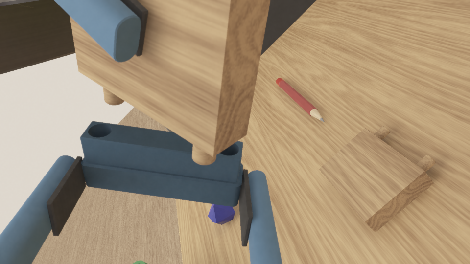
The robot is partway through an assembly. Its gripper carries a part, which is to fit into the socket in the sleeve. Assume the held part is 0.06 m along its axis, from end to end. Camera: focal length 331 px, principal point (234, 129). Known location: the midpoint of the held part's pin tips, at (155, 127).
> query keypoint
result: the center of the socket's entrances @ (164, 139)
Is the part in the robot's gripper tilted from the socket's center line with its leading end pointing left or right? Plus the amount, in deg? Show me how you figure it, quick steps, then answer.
Leading end at (155, 127)
30 mm back along its center line: (154, 44)
If it were straight, that would be at (151, 46)
The difference has a component of 2.4 px right
At about 3.49 px/mm, that's 2.4 / 3.49 = 0.7 mm
Its rear end leans asin(0.7 / 30) = 1° that way, so its leading end points left
So: Left, 1 degree
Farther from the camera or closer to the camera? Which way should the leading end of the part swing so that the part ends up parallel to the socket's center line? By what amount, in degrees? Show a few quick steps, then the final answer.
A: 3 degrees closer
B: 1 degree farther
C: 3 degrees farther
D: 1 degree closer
If it were straight, the part would be seen about 52° from end-on
It's seen about 55° from end-on
Its rear end leans 55 - 52 = 3° farther from the camera, so its leading end points closer to the camera
So: C
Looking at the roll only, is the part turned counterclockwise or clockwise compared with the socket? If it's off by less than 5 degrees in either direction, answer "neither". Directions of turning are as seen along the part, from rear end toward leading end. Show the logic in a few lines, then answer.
Across its leading end, its midline runs from (147, 131) to (163, 123)
Matched to the socket, that would run from (152, 133) to (158, 121)
So it's rolled about 34° clockwise
So: Clockwise
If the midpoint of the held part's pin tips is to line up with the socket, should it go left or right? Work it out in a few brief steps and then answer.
Leading end at (155, 127), socket at (164, 139)
Gap along the axis ≈ 5.0 mm
Pushed straight in, it lands at (155, 138)
Its miss has a component of 8.1 px left
Scale that way ≈ 2.87 px/mm
Offset = 8.1 / 2.87 = 2.8 mm
So: Right
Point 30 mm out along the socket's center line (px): (161, 63)
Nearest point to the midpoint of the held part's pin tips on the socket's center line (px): (163, 128)
